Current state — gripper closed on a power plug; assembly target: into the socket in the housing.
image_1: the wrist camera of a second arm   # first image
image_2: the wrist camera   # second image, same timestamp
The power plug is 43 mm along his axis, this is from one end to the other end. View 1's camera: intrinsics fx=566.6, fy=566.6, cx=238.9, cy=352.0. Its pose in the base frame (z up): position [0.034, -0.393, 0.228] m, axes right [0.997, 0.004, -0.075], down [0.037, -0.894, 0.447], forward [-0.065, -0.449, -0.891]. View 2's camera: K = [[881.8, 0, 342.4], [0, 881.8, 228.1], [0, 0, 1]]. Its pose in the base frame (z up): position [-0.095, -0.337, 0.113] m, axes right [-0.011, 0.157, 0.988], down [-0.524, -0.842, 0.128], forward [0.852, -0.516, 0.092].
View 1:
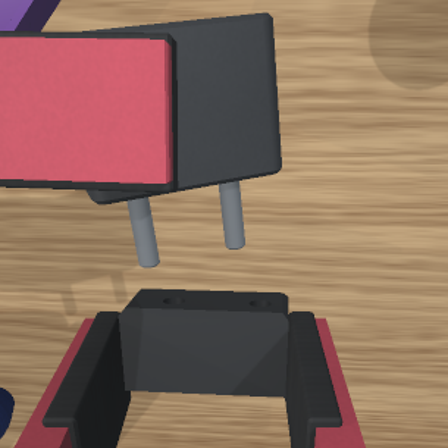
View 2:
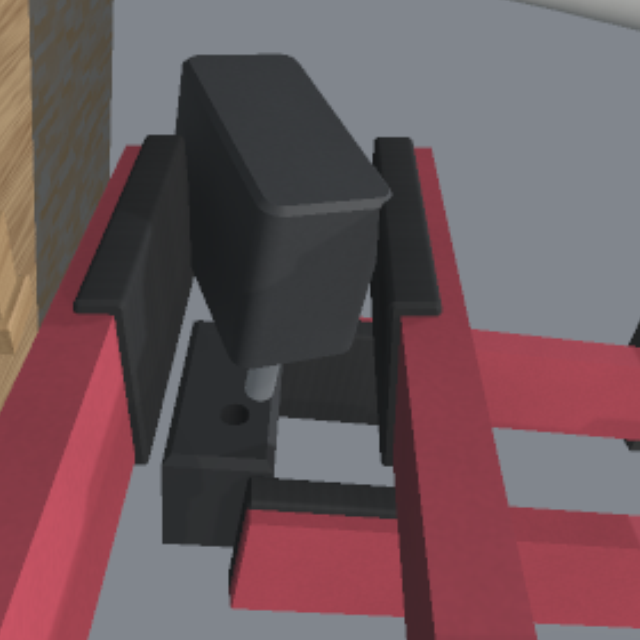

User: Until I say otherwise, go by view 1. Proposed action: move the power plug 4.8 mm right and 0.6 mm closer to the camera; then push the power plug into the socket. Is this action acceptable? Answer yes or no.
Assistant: No. Tilt the power plug's tail end 7° right and 6° farther from the camera, pivoting on its tip. Turn it 24° clockwise, as seen from its tail end. Then make that move, and guide it straight in.
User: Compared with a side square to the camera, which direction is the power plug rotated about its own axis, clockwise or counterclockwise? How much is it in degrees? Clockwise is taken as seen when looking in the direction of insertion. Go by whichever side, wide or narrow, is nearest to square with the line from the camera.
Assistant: Counterclockwise, 13°
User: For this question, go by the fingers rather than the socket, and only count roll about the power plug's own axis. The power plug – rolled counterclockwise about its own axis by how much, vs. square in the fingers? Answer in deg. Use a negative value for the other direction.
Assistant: 23
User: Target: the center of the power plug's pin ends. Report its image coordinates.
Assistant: (193, 256)
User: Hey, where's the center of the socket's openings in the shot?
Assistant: (216, 302)
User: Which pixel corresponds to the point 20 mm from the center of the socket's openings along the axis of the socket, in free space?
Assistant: (216, 208)
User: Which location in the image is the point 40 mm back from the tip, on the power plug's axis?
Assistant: (162, 42)
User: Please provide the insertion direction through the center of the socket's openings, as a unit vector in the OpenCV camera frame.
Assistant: [-0.01, 0.92, 0.39]
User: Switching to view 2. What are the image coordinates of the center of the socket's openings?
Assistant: (240, 375)
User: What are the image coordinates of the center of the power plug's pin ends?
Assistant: (239, 347)
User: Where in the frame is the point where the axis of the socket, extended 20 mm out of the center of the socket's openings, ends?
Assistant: (243, 279)
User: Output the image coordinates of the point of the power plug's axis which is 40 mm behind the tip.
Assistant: (279, 137)
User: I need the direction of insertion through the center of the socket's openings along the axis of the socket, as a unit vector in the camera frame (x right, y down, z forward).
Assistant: [-0.09, 0.85, 0.52]
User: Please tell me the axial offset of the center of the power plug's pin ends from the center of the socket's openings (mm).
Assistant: 10.1 mm
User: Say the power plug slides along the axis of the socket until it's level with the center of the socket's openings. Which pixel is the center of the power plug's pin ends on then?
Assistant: (237, 394)
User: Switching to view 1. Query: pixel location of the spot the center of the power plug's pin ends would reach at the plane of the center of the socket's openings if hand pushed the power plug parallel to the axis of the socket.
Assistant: (194, 301)
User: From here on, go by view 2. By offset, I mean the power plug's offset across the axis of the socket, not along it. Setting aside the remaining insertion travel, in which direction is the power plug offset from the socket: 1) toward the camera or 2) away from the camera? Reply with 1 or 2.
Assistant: 1
